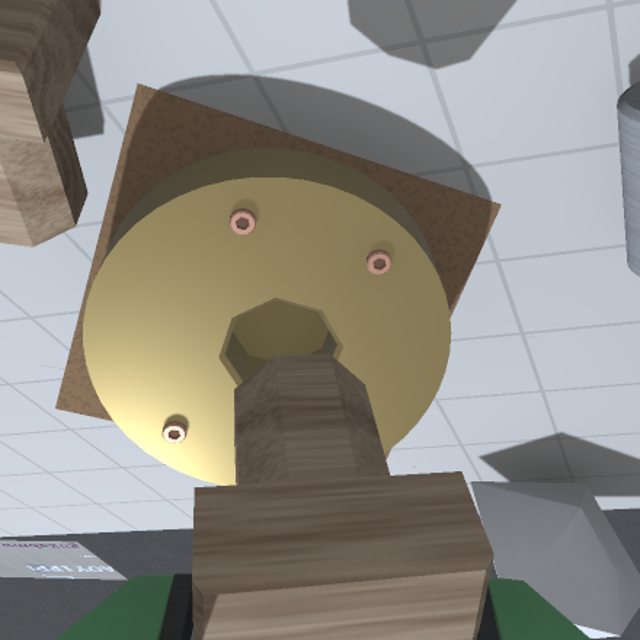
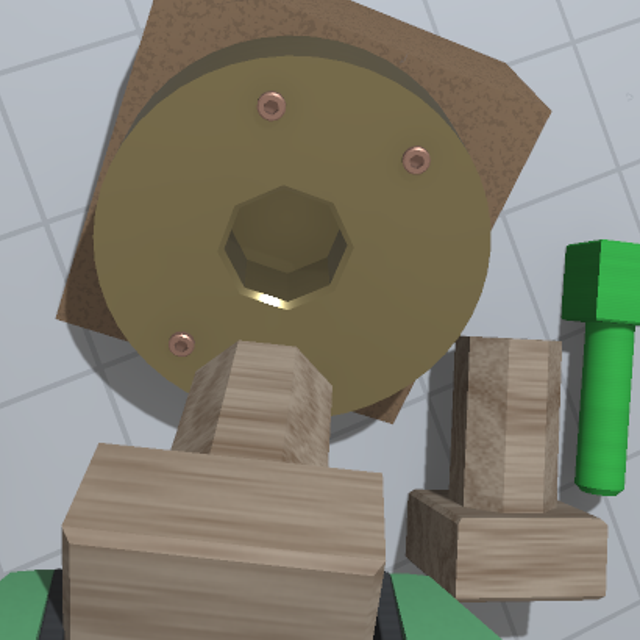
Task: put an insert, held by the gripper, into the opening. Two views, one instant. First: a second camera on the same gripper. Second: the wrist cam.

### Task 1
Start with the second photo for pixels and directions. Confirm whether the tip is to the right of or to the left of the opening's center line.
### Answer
left
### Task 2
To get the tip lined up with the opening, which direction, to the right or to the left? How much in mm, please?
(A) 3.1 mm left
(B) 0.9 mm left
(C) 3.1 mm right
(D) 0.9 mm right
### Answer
C
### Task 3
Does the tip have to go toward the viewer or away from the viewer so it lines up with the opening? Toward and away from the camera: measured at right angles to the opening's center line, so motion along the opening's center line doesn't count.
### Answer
toward
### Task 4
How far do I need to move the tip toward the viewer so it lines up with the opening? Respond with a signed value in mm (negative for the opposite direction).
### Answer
+9.4
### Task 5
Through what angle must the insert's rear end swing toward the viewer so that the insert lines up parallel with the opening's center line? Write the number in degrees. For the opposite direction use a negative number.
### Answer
-1.2
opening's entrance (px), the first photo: (281, 352)
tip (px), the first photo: (299, 409)
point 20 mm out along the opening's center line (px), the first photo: (281, 414)
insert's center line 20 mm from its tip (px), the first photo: (313, 500)
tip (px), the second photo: (262, 402)
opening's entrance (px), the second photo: (285, 249)
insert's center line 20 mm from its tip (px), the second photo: (245, 492)
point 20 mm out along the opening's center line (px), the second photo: (285, 304)
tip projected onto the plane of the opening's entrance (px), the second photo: (266, 298)
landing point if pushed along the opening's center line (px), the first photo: (297, 307)
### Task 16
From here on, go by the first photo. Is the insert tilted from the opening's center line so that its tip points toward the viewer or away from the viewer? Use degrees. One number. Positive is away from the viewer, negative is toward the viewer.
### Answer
-1.2
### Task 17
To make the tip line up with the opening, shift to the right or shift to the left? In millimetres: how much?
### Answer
2.9 mm left
